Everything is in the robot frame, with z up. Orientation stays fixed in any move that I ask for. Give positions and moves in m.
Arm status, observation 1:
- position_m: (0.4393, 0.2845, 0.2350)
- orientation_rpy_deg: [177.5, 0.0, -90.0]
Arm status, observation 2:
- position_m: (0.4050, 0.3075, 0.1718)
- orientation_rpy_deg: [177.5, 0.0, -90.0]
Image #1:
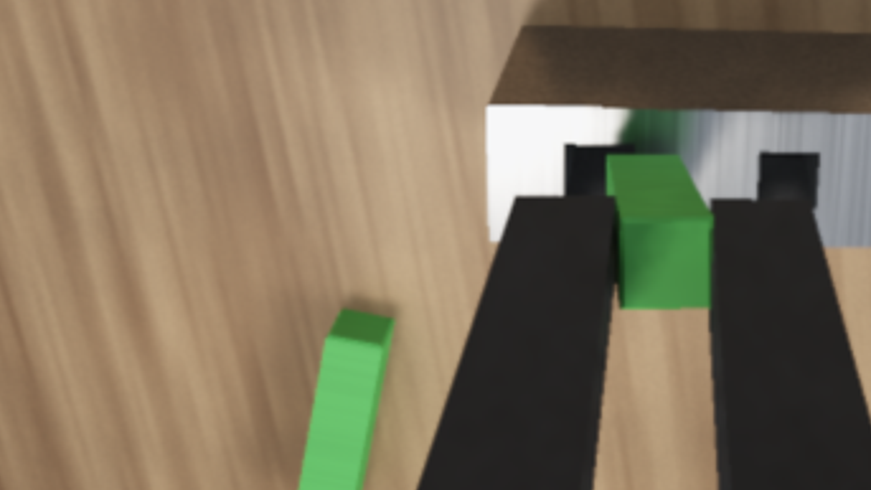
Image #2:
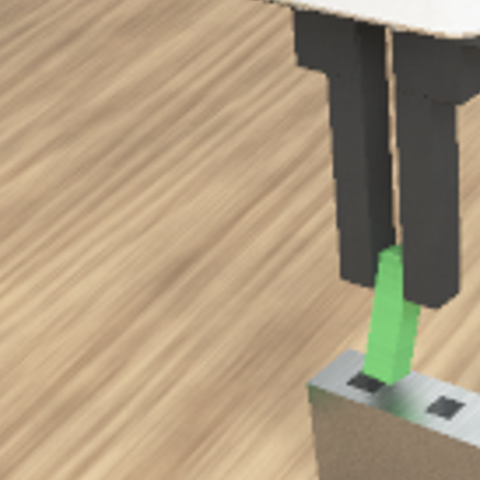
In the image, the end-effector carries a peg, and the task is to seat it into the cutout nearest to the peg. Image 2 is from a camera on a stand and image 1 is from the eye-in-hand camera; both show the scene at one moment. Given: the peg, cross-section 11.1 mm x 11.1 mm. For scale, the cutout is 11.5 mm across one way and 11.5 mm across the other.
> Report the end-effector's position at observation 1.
(0.4393, 0.2845, 0.2350)
